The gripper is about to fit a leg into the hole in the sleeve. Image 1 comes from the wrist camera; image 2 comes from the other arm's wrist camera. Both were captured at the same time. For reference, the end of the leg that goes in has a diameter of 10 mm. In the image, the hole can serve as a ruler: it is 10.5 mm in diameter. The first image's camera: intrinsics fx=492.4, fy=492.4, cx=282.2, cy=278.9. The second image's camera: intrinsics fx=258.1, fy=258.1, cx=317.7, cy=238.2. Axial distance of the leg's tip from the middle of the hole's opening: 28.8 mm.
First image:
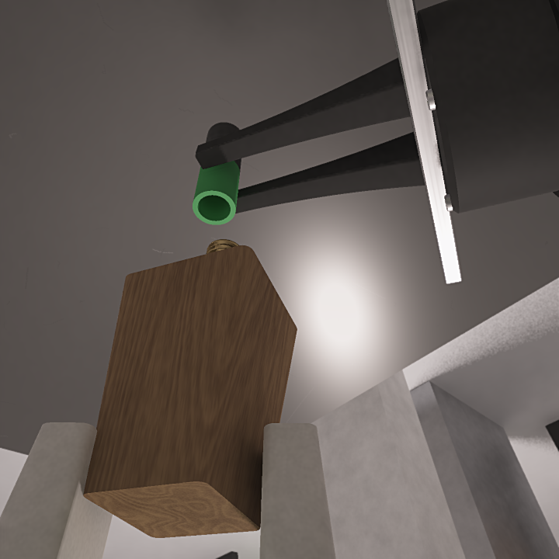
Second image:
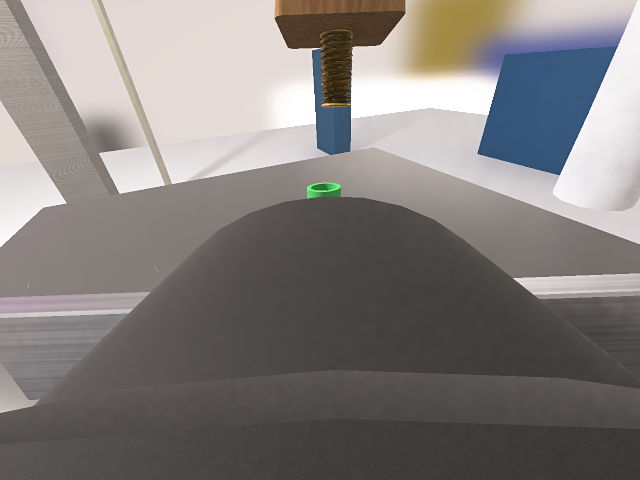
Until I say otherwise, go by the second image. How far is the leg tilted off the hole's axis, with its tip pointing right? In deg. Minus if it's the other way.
-1
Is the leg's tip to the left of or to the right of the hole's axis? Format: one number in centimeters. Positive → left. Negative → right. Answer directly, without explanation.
-0.54
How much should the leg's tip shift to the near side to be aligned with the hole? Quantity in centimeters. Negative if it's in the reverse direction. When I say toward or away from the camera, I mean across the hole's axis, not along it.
-0.90
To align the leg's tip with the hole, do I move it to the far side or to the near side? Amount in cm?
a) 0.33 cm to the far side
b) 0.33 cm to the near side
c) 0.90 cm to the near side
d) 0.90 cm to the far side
d
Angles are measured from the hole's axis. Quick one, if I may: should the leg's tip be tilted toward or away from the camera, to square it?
Away
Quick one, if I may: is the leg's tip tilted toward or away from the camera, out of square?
Toward
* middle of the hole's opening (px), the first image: (214, 208)
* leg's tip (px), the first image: (225, 251)
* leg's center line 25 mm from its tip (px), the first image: (211, 325)
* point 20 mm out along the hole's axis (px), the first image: (207, 251)
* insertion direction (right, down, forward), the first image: [0.01, -0.73, 0.69]
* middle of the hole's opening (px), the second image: (323, 187)
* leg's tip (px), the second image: (336, 106)
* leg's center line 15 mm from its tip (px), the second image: (336, 50)
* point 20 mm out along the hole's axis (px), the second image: (321, 134)
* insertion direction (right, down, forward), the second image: [0.05, 0.89, 0.45]
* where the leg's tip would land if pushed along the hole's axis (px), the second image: (337, 193)
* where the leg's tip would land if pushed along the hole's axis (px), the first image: (233, 187)
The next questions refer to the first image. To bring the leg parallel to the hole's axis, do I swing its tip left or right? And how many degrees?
3° left
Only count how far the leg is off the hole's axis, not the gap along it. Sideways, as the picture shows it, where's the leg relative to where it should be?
Too far right
